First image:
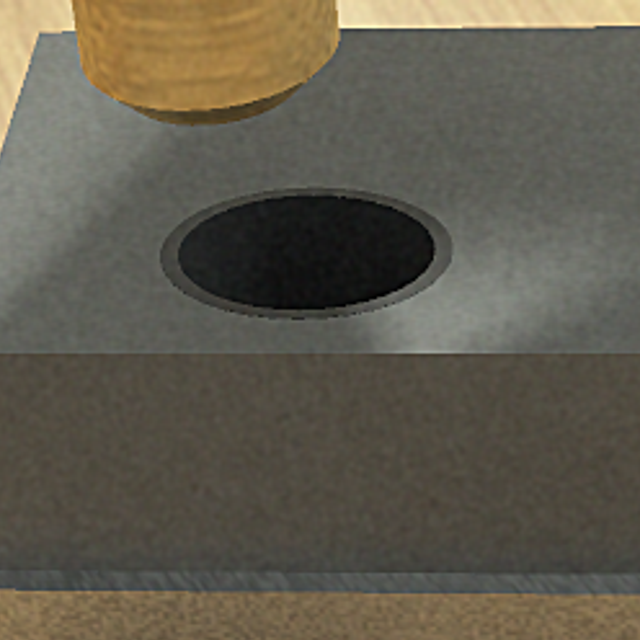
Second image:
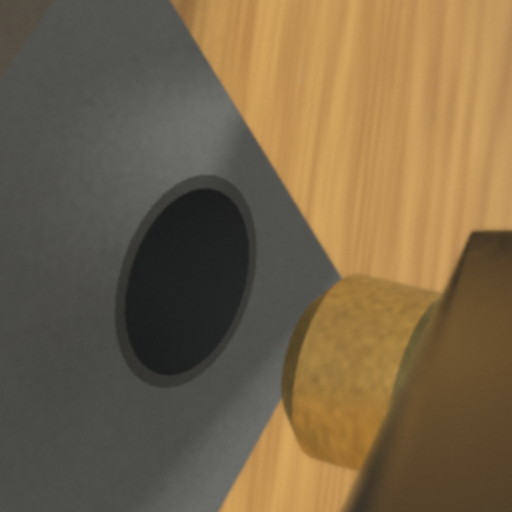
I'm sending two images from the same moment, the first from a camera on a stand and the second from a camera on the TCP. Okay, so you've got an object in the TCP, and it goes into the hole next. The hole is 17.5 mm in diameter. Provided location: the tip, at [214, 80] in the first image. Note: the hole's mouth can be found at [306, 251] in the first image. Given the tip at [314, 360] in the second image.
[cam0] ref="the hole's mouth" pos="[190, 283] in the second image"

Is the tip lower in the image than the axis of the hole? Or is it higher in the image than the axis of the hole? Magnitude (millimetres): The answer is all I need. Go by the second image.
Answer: lower, 3.1 mm
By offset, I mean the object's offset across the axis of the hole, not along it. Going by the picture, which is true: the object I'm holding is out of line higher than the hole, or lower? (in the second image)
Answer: lower
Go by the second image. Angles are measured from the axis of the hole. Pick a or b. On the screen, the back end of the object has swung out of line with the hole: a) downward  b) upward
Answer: b
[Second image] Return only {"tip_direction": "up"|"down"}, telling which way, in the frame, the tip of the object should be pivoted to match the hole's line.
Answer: {"tip_direction": "up"}
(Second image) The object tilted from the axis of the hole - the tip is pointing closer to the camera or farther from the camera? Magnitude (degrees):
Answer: closer, 5°
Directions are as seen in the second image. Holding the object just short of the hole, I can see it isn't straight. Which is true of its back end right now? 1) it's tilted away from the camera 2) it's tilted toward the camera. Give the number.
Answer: 1
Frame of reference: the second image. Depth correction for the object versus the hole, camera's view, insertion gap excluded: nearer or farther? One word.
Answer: nearer
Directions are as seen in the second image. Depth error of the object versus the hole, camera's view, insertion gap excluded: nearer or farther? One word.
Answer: farther
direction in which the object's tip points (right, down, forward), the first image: [0.11, 0.77, 0.63]
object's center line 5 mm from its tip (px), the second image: [363, 373]
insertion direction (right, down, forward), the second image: [-0.85, -0.29, 0.44]
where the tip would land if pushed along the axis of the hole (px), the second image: [210, 324]
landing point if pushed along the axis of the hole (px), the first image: [221, 244]
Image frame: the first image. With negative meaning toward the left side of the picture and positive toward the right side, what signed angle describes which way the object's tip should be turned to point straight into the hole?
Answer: -4°
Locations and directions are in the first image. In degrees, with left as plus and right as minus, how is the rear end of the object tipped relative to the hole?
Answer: +4°
